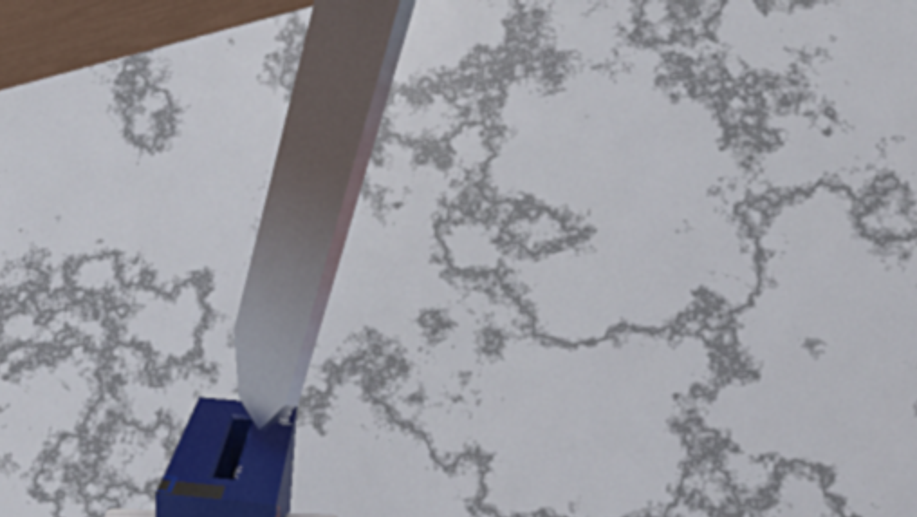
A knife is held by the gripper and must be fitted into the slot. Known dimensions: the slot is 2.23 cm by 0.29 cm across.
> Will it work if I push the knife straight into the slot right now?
No. Tilt the knife's rear end 10° left and 8° to the far side, pivoting on its tip. Roll it 28° clockwise, as seen from its rear end. Move the knife 2 mm left and 5 mm to the near side. Then guide it straight in.
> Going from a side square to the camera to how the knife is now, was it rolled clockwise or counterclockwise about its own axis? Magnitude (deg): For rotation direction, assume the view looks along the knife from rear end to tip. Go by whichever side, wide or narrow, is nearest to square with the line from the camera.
Counterclockwise, 28°
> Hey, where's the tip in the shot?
(251, 412)
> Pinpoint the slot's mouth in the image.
(233, 444)
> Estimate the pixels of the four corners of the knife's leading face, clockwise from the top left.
(238, 396), (244, 396), (265, 429), (259, 429)
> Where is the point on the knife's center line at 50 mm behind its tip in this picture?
(343, 68)
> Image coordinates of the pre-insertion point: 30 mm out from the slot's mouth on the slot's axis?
(242, 238)
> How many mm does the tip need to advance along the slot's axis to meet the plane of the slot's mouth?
3 mm
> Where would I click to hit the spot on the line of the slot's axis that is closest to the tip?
(234, 424)
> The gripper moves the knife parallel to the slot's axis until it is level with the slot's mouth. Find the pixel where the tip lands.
(250, 432)
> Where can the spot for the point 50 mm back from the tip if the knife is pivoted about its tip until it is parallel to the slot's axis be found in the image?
(269, 50)
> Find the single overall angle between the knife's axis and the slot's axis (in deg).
13°
